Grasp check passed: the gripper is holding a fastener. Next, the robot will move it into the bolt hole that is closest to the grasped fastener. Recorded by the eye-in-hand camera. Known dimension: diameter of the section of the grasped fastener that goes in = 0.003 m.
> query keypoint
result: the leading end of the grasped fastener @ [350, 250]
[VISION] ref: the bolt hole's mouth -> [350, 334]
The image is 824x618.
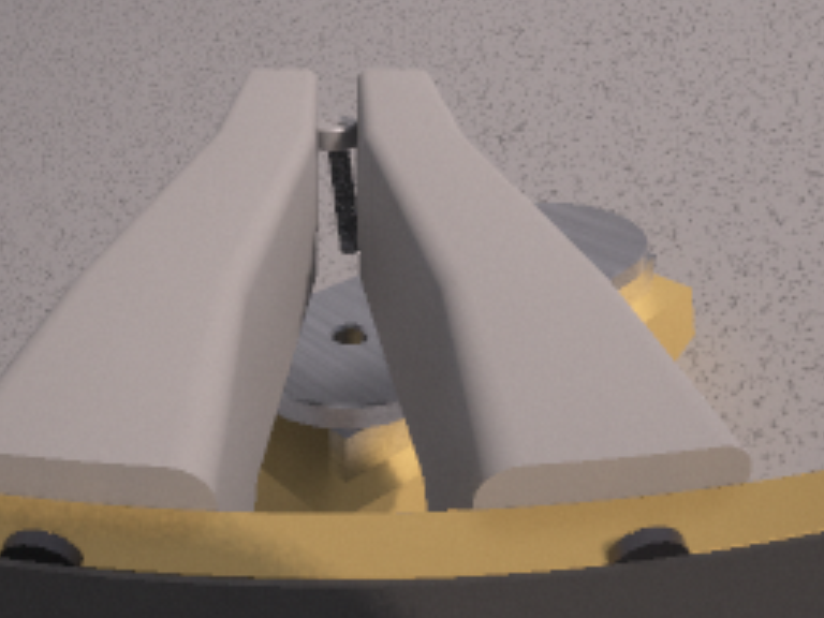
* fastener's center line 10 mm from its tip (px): [342, 183]
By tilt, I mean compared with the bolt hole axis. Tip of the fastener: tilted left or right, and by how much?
Right by 6°
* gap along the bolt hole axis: 11.4 mm
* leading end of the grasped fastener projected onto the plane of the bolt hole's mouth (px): [349, 321]
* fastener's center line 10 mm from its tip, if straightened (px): [351, 182]
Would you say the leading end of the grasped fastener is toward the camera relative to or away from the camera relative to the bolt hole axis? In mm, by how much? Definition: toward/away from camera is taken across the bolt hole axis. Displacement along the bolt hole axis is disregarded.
away, 3.6 mm
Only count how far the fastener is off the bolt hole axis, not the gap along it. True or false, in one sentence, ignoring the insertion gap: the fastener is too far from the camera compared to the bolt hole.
True, it is too far from the camera.
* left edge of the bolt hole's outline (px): [333, 334]
